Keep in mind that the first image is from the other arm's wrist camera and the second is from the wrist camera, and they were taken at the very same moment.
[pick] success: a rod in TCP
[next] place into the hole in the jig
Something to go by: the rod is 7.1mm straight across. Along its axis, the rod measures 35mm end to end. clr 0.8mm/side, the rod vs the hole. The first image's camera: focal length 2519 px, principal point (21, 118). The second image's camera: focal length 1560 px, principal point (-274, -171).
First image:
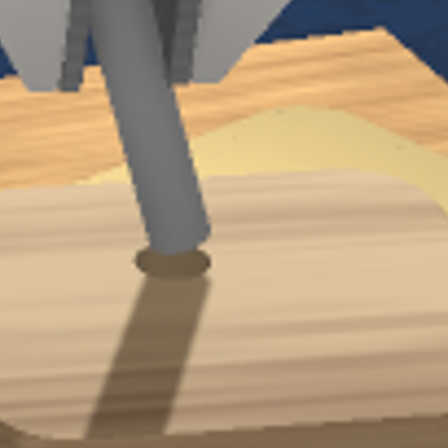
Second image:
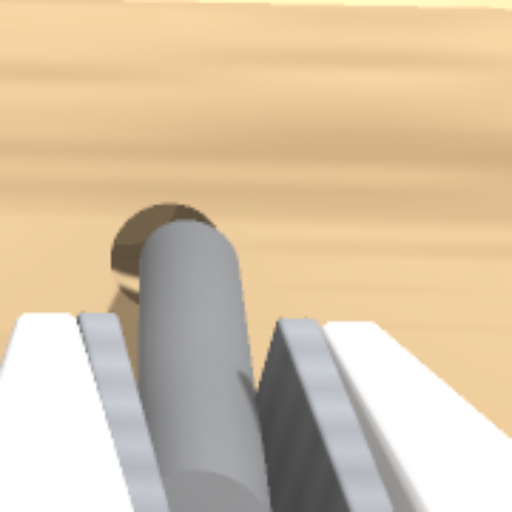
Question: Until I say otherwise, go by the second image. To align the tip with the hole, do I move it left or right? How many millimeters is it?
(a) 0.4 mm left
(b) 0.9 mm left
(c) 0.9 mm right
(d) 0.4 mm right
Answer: b

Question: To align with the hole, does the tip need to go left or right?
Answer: Left

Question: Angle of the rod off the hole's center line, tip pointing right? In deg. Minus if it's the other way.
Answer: 15.1

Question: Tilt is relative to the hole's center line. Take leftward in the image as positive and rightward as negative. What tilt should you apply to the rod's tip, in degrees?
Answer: 15.1°
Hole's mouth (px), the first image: (172, 260)
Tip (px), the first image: (180, 236)
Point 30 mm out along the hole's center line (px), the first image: (181, 12)
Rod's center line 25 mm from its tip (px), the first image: (126, 39)
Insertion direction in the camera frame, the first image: [0.00, 0.90, 0.43]
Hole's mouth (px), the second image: (167, 257)
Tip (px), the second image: (189, 265)
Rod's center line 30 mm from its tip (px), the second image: (200, 479)
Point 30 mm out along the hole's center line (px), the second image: (313, 479)
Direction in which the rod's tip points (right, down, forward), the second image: [0.26, -0.13, 0.96]
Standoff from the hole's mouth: 2.7 mm
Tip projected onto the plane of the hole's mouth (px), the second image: (178, 250)
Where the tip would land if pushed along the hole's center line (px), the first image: (179, 258)
